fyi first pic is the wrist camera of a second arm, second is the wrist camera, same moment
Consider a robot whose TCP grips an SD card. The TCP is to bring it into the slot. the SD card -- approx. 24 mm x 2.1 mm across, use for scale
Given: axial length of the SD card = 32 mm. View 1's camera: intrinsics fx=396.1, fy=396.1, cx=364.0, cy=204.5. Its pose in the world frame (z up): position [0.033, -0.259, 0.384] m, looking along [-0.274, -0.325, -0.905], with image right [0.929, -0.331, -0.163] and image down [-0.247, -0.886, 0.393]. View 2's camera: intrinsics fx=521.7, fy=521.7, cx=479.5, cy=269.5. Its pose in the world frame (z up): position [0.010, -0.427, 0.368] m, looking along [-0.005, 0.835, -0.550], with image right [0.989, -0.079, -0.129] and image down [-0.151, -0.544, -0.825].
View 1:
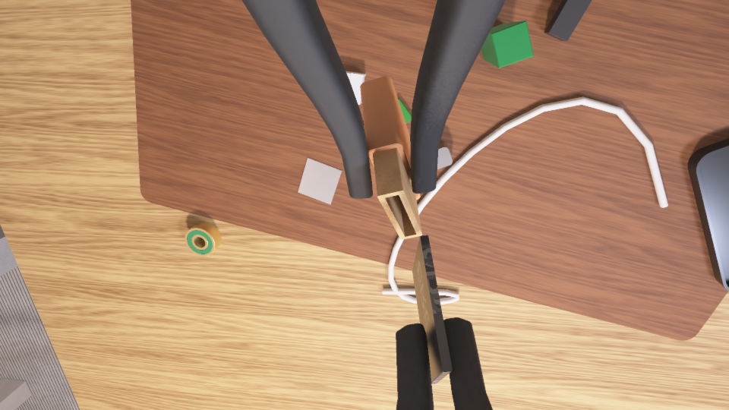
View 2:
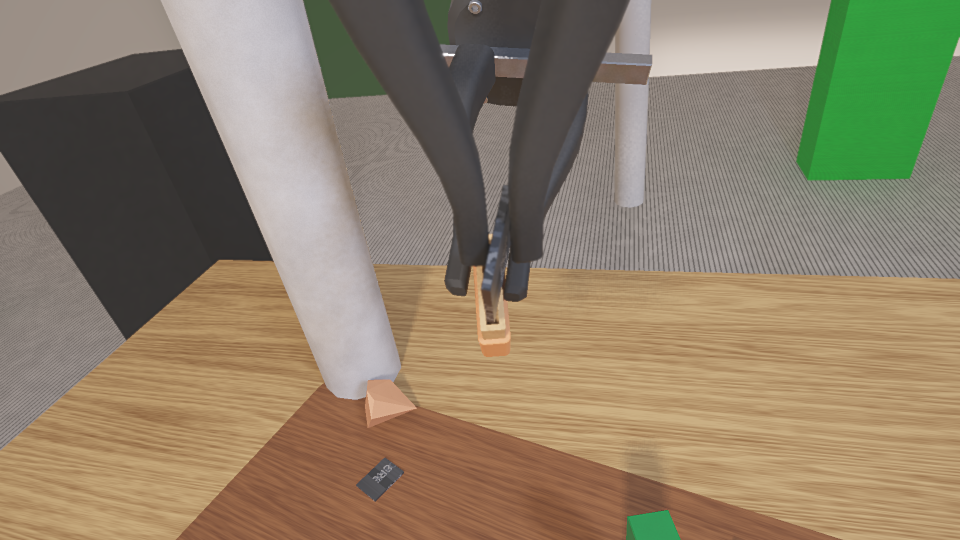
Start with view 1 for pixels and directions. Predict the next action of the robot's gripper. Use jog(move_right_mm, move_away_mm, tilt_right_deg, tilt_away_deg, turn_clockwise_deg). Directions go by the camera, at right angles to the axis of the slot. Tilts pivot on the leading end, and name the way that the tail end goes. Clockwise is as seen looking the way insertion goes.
jog(-3.2, -2.5, 0, 0, -16)

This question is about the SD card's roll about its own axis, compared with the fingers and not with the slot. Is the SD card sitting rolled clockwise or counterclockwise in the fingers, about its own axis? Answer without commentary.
clockwise
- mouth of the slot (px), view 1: (402, 217)
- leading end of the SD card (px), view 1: (419, 253)
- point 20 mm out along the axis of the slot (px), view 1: (412, 285)
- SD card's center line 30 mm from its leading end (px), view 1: (438, 369)
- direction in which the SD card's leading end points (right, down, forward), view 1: [-0.08, -0.86, 0.50]
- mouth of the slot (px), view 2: (489, 281)
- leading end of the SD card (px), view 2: (499, 279)
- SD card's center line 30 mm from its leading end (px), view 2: (497, 239)
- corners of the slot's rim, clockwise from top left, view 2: (479, 240), (492, 239), (499, 324), (486, 325)
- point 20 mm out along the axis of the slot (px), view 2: (486, 258)
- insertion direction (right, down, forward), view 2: [0.05, 0.30, 0.95]
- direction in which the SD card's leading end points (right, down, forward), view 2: [0.05, 0.30, 0.95]
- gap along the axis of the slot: 10.6 mm
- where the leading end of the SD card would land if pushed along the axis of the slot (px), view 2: (500, 289)
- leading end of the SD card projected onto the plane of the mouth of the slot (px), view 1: (413, 220)
